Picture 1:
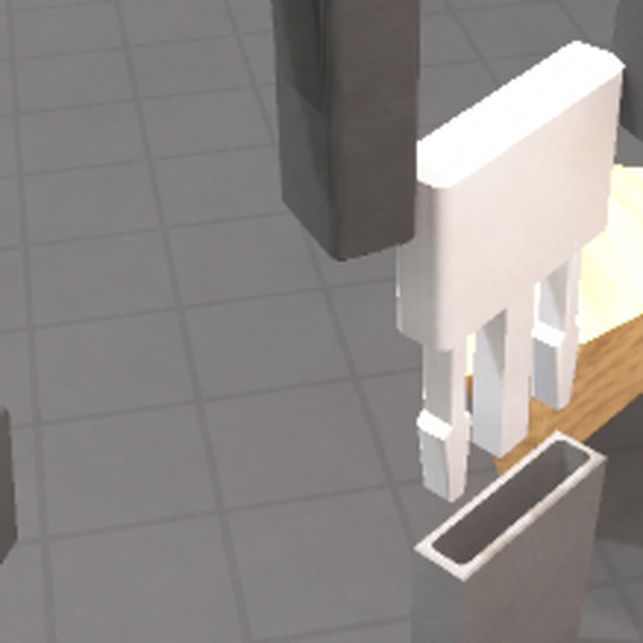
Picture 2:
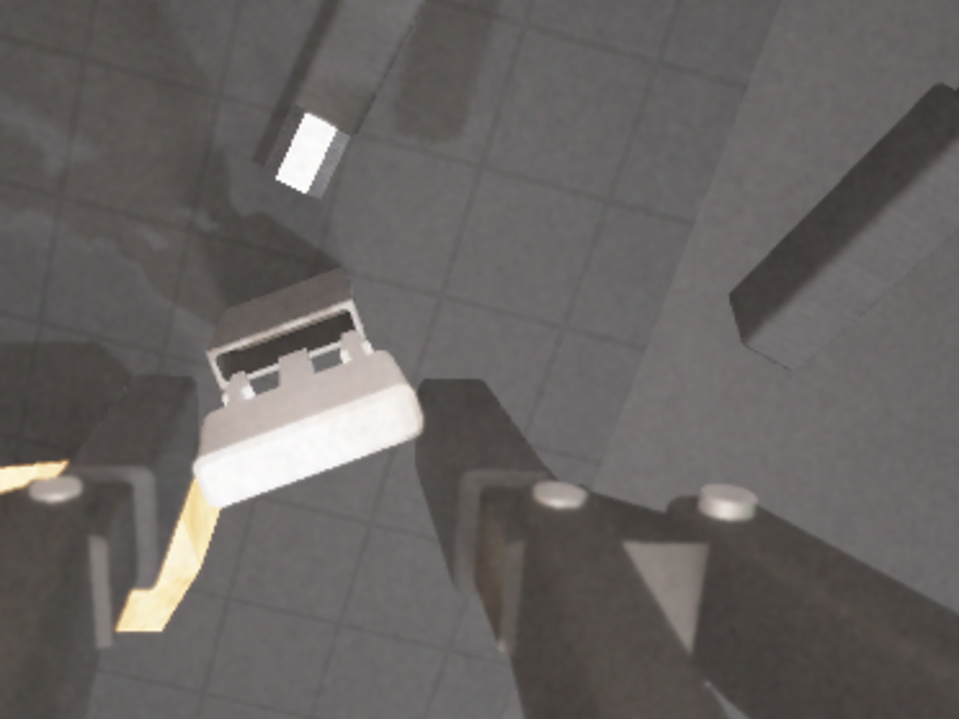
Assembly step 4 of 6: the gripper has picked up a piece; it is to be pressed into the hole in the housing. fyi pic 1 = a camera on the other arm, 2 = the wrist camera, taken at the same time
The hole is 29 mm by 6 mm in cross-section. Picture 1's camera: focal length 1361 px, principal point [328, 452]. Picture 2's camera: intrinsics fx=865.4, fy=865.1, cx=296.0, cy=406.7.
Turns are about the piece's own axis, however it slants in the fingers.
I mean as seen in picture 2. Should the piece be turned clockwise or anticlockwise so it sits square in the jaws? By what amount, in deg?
21° clockwise

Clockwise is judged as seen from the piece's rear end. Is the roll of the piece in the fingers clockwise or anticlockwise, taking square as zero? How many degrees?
21° anticlockwise

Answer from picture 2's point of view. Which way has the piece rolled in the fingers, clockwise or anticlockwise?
Anticlockwise

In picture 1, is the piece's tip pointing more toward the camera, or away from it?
Away
